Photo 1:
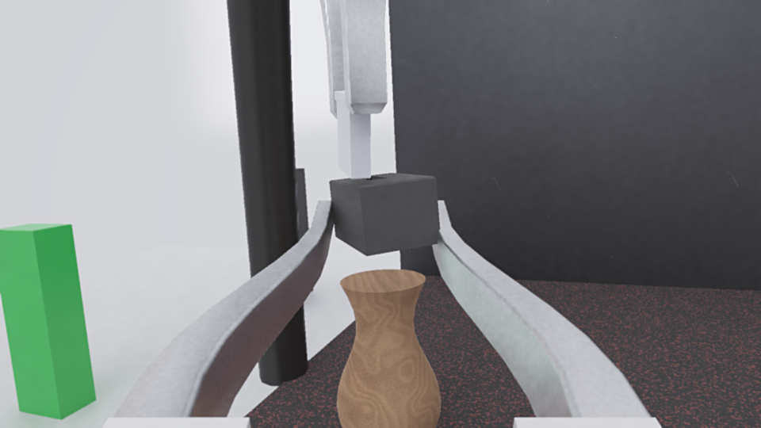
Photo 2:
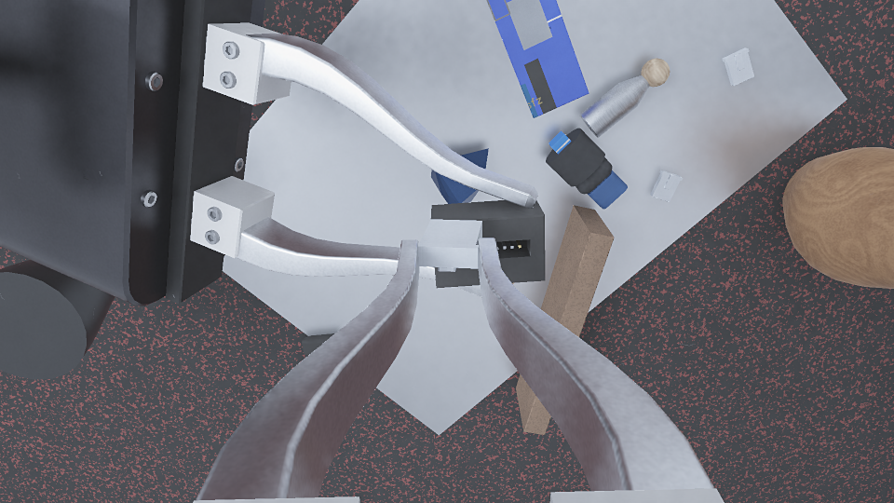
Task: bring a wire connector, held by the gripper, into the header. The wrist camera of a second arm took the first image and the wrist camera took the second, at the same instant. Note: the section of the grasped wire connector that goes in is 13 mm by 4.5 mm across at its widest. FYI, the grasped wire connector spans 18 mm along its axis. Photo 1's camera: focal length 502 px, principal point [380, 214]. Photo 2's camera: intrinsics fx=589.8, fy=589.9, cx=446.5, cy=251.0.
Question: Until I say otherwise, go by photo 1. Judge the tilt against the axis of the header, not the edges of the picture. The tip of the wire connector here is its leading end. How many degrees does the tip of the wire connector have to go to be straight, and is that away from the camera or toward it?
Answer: 8.2°, toward the camera

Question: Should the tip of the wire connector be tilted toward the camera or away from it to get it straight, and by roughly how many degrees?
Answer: Toward the camera, 8.2°

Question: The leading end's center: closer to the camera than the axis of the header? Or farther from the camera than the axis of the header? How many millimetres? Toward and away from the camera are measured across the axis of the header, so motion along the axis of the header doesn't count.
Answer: 14.0 mm closer

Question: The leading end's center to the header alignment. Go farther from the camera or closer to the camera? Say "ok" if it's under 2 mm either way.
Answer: farther

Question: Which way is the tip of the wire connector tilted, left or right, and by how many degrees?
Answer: Left, 4.8 degrees

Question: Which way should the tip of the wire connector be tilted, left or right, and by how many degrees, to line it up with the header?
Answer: Right, 4.8 degrees

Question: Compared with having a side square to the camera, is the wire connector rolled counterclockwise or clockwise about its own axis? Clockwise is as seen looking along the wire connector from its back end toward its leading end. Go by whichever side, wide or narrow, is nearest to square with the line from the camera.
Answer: counterclockwise

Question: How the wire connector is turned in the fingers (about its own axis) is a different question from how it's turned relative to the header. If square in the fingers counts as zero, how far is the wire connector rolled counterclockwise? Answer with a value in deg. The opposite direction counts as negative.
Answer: 0.2

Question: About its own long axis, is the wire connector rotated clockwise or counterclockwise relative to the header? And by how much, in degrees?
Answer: 2.7° clockwise

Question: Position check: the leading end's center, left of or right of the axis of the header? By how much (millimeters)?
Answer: 3.9 mm left

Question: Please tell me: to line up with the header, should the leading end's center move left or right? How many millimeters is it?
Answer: 3.9 mm right

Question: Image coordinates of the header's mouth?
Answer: [370, 177]

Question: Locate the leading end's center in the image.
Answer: [354, 173]

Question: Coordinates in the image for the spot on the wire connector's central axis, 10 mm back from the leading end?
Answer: [353, 130]

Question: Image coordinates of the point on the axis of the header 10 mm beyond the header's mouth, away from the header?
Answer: [366, 139]

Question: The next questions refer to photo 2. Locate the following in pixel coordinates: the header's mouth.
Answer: [505, 249]

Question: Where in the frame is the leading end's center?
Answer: [456, 227]

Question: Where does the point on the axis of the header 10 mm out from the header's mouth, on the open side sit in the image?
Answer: [509, 264]

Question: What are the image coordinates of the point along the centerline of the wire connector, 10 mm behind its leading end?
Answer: [451, 243]

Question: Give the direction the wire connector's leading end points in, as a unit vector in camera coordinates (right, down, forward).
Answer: [0.15, -0.40, 0.91]

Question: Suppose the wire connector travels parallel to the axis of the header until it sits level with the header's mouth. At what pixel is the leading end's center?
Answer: [456, 224]

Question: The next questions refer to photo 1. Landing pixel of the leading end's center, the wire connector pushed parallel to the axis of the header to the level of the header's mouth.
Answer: [355, 184]
